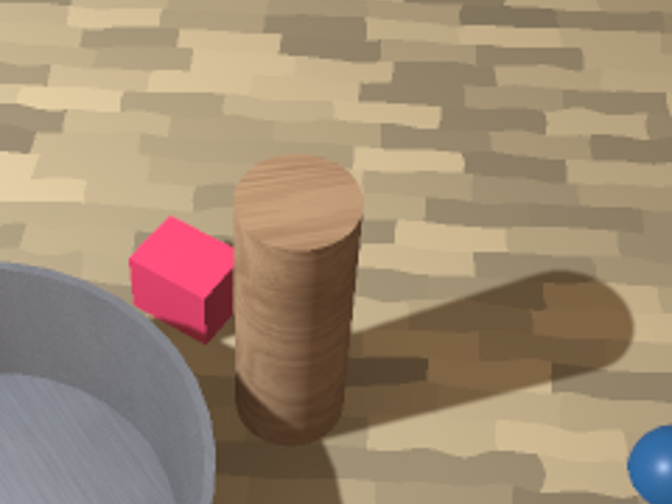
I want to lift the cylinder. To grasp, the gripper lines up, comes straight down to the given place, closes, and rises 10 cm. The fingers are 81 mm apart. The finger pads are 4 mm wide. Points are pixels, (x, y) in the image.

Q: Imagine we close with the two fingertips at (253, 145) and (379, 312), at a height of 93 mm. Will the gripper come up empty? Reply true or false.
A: false
